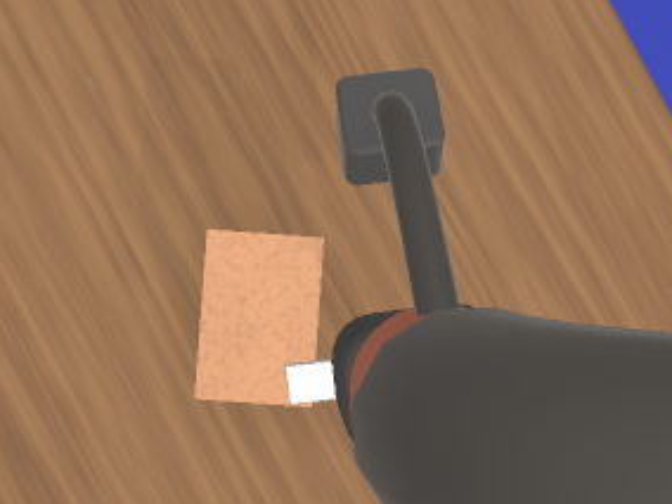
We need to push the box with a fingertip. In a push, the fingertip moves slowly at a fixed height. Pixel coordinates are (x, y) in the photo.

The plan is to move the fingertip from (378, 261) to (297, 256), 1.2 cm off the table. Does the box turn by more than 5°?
Yes

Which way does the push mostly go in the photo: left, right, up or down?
left
